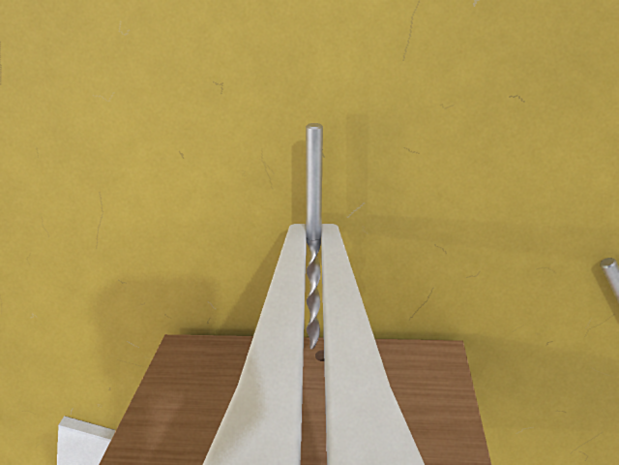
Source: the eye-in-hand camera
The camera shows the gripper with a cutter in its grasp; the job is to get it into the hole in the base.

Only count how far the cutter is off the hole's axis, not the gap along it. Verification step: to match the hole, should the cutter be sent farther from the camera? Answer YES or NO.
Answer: YES

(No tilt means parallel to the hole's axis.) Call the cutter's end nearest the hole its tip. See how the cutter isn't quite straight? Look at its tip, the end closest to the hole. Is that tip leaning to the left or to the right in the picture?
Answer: Left

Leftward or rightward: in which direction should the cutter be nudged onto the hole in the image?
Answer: Rightward

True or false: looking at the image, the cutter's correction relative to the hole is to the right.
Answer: True

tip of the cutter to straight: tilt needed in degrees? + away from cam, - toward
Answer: +2°

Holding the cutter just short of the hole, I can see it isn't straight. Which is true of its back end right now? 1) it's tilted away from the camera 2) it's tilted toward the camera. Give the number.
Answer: 1

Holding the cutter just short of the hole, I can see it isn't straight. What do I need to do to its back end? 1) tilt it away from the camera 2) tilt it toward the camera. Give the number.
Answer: 2
